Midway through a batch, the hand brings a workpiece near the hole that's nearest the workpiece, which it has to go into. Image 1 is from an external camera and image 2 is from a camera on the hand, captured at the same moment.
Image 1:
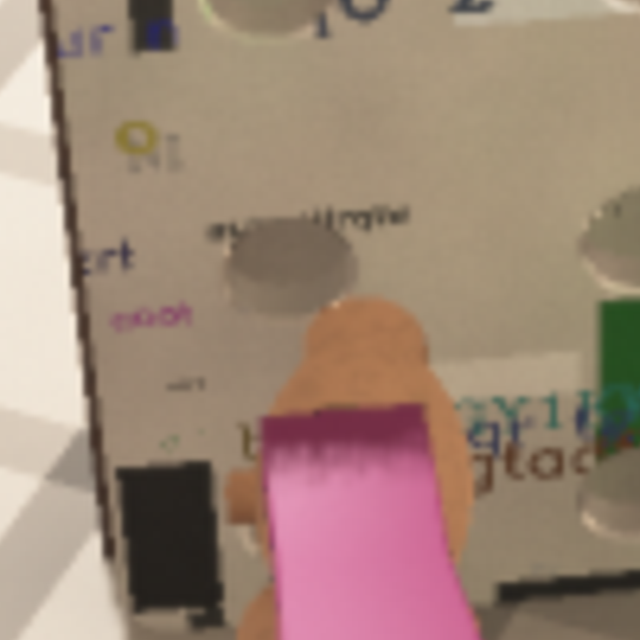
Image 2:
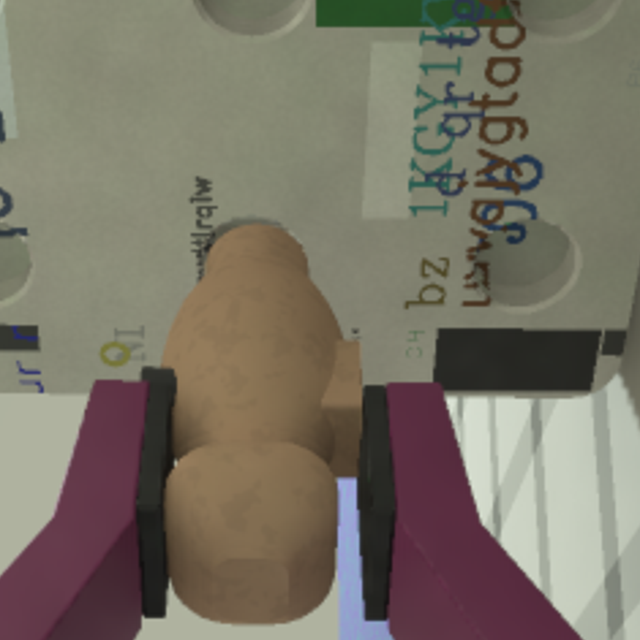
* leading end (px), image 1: [365, 342]
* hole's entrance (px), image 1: [289, 272]
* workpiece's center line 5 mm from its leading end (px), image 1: [364, 374]
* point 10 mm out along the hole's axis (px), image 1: [296, 334]
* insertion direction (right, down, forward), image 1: [-0.09, -0.70, 0.71]
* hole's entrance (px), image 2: [251, 264]
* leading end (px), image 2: [257, 264]
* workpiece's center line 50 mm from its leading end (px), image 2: [250, 569]
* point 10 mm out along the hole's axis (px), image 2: [250, 306]
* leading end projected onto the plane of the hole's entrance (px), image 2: [258, 218]
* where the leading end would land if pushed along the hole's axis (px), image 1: [355, 272]
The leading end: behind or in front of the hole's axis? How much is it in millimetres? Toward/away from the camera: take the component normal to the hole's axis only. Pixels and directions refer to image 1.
behind, 1.2 mm
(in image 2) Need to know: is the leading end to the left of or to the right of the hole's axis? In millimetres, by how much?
right, 0.7 mm
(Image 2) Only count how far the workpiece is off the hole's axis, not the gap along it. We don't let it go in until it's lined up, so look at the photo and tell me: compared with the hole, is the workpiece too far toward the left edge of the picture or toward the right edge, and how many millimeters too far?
Toward the right edge, 0.7 mm
